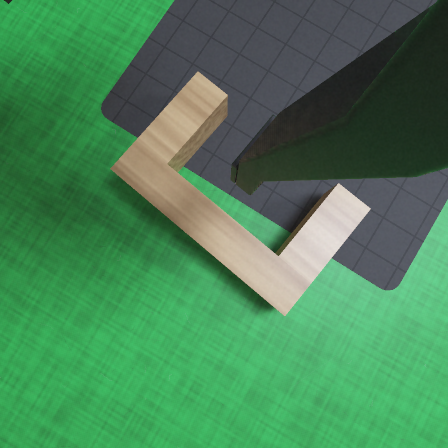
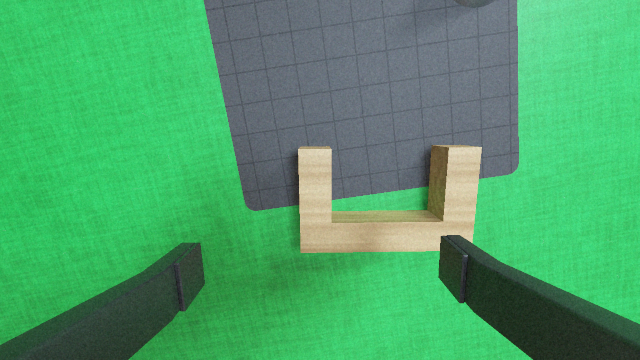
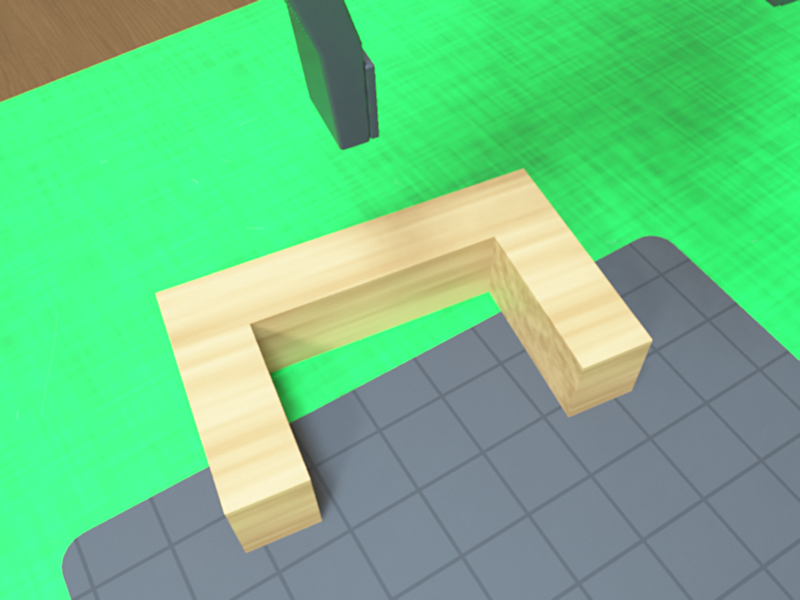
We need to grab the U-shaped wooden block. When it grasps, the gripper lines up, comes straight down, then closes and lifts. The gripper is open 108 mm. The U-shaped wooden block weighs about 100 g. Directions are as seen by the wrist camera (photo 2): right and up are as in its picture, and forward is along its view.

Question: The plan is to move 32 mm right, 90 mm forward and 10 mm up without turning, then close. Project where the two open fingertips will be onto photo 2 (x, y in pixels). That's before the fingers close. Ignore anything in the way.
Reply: [292, 215] and [429, 212]

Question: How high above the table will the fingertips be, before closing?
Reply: 17 mm

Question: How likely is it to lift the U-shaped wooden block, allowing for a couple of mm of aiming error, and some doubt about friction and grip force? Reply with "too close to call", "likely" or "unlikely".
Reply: unlikely

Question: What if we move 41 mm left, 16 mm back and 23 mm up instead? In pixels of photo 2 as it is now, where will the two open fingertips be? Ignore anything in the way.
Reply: [83, 218] and [353, 210]

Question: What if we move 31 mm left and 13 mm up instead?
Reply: [135, 235] and [371, 229]

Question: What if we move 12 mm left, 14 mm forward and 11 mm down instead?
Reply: [191, 275] and [403, 269]

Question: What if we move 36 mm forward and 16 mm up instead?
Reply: [229, 217] and [411, 212]

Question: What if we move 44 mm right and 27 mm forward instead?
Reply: [303, 248] and [496, 242]

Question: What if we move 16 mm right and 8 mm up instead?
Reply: [238, 245] and [474, 238]

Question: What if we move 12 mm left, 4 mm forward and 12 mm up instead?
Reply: [182, 235] and [410, 229]

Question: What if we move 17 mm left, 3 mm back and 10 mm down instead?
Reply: [163, 286] and [404, 279]
